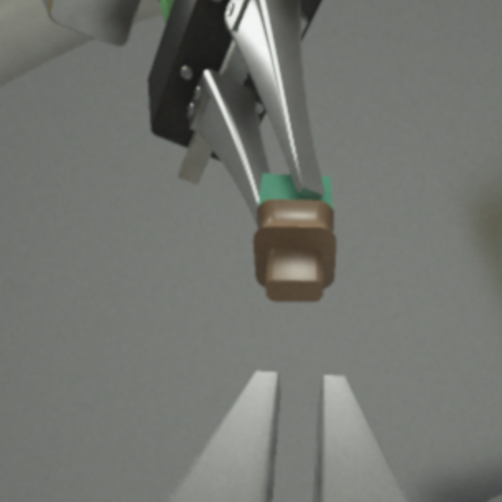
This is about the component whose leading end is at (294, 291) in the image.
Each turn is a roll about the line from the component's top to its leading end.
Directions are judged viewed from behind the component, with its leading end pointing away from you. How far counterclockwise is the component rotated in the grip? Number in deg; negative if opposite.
-28
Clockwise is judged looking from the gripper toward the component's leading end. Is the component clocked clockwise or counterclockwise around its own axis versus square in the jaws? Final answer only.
Clockwise
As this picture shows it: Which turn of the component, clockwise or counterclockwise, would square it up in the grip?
Clockwise
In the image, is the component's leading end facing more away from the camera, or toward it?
Toward
